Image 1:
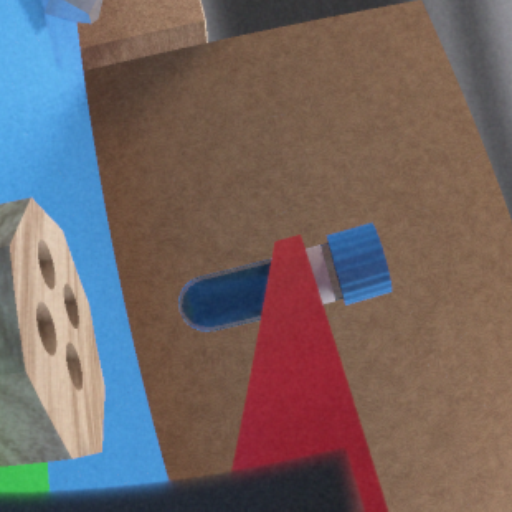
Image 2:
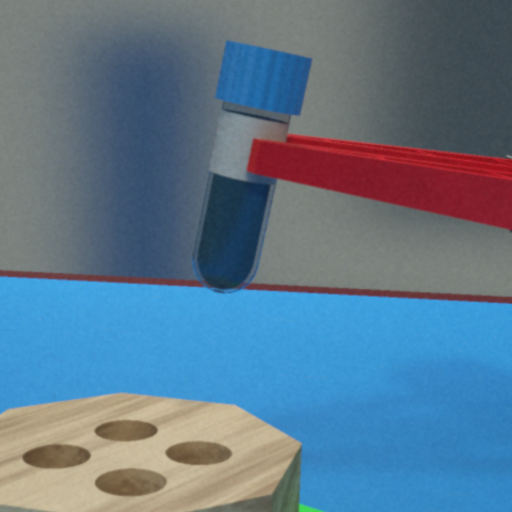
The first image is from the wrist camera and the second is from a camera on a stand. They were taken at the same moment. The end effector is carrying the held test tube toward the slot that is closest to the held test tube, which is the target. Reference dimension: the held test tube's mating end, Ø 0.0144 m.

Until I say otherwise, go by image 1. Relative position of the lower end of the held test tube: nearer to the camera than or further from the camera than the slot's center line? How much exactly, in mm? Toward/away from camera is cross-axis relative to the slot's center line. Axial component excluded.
3.6 mm nearer

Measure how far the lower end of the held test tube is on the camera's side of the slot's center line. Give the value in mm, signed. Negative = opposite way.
3.6

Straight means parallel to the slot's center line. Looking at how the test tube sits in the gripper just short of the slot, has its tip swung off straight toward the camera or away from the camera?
Its tip has swung 10° away from the camera.

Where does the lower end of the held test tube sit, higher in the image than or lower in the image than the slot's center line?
Lower

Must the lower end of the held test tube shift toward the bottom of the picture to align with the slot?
No

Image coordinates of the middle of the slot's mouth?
(46, 328)

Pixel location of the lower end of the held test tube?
(180, 309)

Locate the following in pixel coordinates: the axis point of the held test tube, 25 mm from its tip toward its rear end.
(276, 286)

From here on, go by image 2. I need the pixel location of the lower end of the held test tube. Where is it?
(218, 291)

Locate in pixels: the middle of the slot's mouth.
(198, 452)

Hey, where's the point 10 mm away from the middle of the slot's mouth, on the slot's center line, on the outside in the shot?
(199, 410)

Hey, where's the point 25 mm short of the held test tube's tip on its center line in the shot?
(242, 178)

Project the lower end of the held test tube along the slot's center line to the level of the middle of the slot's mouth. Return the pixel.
(215, 450)

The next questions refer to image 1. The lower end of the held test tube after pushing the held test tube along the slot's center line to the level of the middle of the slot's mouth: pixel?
(44, 336)
